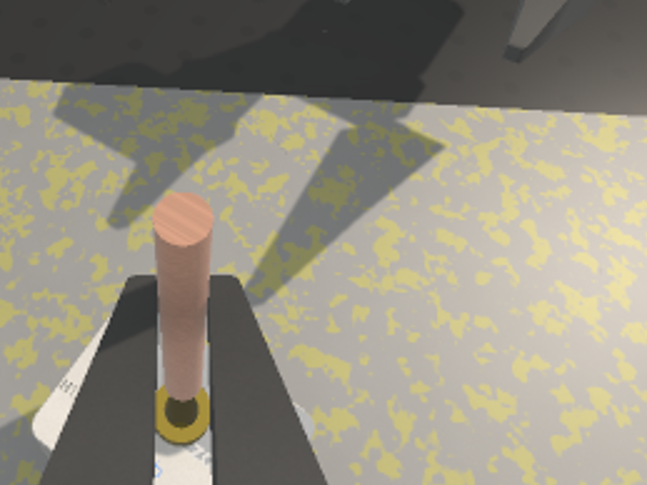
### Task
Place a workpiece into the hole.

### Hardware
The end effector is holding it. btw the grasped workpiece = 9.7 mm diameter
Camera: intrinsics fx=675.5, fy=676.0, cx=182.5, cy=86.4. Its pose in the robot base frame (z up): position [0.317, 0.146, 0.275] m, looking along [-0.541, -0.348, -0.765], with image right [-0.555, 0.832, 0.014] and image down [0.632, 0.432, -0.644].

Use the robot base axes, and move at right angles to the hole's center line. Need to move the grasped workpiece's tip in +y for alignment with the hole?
no

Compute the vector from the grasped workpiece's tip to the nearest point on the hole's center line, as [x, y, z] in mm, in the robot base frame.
[-2.0, -1.3, 0.0]

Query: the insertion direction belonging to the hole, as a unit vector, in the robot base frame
[0.00, 0.00, -1.00]

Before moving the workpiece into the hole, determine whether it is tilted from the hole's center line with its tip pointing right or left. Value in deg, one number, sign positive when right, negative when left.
+1

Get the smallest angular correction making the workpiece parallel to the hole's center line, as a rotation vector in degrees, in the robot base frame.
[-1, 0, 0]

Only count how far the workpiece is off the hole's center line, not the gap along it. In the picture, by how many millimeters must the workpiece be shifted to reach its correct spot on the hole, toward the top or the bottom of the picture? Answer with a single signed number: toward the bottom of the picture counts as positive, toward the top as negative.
-2 mm

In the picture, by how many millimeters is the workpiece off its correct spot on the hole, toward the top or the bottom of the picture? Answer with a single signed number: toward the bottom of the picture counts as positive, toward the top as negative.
+2 mm

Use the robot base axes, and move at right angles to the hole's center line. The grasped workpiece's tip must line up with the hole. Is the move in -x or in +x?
-x
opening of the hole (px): (181, 409)
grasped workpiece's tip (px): (183, 380)
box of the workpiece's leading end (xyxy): [164, 361, 201, 400]
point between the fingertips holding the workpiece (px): (183, 284)
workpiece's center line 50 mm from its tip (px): (183, 301)
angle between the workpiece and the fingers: 74°
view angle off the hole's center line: 15°
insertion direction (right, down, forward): [-0.01, 0.64, 0.77]

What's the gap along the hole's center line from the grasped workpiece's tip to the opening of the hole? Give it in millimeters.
Can't tell exactly when looking along the axis: probably 30 to 53 mm. A side view would settle it.
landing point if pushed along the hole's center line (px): (181, 417)
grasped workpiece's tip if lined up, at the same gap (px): (183, 371)
